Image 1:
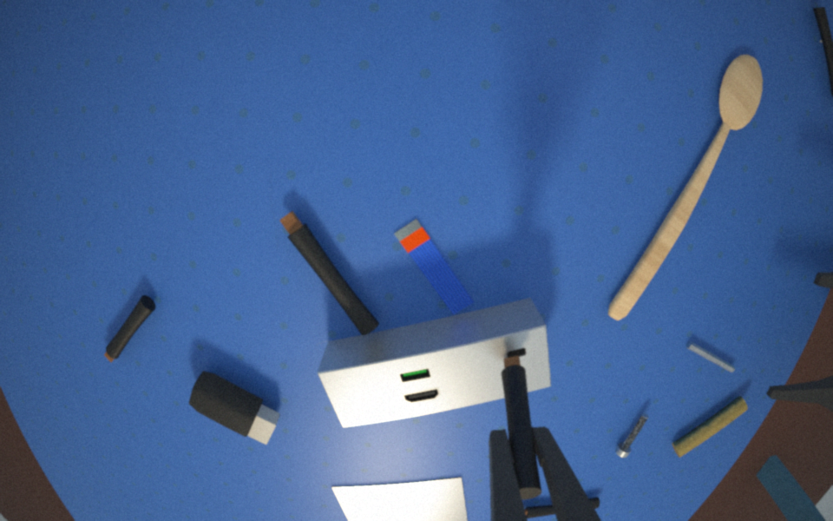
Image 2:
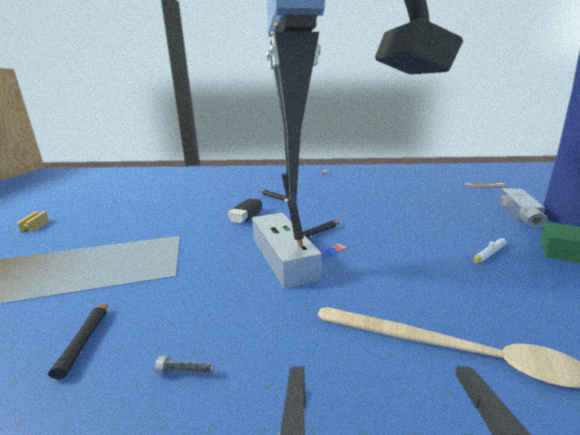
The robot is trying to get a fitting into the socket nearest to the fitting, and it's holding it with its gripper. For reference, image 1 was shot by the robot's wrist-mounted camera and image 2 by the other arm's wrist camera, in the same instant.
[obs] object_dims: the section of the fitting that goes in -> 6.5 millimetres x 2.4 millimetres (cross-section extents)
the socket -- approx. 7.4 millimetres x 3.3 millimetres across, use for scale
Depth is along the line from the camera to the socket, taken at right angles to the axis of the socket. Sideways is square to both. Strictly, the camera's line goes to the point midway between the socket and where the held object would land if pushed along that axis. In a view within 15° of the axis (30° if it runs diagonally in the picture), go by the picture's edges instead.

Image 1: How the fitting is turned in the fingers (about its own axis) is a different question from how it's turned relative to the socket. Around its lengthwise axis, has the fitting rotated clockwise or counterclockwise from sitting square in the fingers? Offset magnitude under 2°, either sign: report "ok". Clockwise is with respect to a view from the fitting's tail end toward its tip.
counterclockwise
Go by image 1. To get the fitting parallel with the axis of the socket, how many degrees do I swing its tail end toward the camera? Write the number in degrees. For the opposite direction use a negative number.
6
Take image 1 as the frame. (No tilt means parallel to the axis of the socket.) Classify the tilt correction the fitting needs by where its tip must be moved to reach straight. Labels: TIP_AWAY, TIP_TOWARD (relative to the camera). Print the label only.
TIP_AWAY
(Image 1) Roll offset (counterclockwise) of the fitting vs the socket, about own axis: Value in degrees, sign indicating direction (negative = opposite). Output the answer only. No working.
3
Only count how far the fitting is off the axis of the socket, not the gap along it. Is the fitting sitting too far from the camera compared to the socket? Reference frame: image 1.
Yes
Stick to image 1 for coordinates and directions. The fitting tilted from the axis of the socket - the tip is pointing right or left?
right
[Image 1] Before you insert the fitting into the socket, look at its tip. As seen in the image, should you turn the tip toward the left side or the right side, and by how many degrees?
The left side, 9 degrees
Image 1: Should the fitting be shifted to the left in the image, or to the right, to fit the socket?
It should be shifted to the right.
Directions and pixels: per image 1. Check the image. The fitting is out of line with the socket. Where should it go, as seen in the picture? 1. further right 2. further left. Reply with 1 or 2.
1
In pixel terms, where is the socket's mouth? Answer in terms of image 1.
(516, 353)
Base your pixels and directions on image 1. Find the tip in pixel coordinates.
(511, 359)
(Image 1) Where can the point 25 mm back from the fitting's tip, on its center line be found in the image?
(517, 406)
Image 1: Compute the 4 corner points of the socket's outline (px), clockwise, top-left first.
(507, 352), (524, 348), (525, 354), (508, 358)
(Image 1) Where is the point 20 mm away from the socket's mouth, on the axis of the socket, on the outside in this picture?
(528, 383)
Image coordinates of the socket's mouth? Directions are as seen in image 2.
(303, 247)
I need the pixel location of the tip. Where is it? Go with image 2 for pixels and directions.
(300, 246)
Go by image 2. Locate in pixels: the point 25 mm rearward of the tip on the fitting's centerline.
(295, 217)
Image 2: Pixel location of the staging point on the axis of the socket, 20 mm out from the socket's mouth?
(303, 225)
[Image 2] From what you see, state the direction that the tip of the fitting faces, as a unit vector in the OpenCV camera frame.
[0.19, 0.93, 0.30]
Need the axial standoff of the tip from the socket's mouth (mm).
0.7 mm
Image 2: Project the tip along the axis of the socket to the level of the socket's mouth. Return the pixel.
(300, 247)
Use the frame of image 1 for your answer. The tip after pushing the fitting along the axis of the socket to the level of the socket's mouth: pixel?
(511, 358)
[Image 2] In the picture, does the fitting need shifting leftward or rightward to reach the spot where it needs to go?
It needs shifting rightward.
